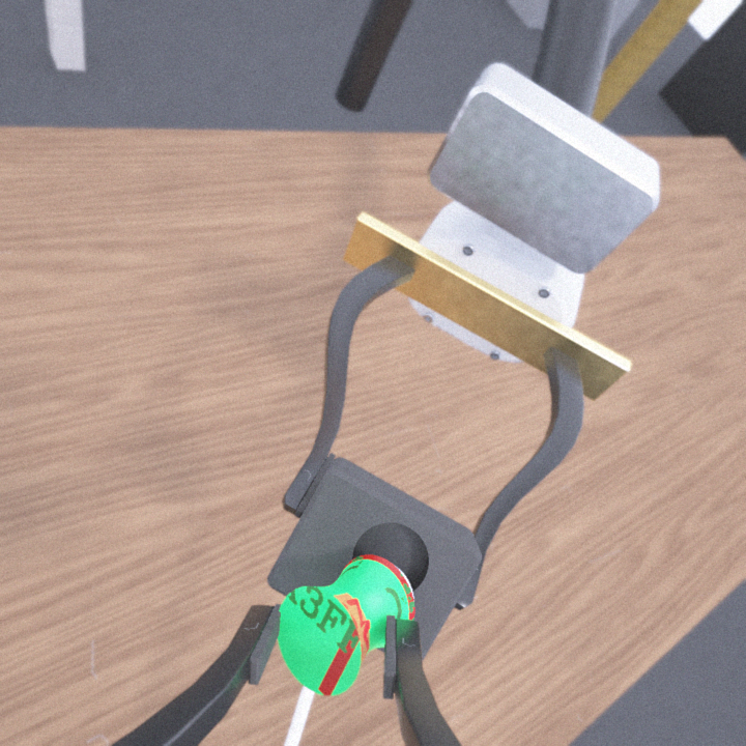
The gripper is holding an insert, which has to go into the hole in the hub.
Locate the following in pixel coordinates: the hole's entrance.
(390, 560)

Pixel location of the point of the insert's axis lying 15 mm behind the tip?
(353, 615)

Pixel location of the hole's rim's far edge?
(389, 598)

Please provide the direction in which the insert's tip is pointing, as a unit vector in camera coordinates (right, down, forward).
[0.52, 0.01, 0.85]

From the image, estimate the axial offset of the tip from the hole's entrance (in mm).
3.2

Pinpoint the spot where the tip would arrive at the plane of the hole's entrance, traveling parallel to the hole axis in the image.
(387, 585)

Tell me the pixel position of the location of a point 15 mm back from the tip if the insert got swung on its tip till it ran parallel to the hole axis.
(386, 623)

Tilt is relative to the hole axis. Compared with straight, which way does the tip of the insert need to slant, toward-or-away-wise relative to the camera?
Toward the camera

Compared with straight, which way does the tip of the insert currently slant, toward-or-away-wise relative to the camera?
Away from the camera

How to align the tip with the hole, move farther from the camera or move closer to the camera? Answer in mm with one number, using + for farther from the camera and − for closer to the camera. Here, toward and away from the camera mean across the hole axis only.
-6.3

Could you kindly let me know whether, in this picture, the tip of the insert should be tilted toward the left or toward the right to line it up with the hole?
The tip should be tilted toward the left.
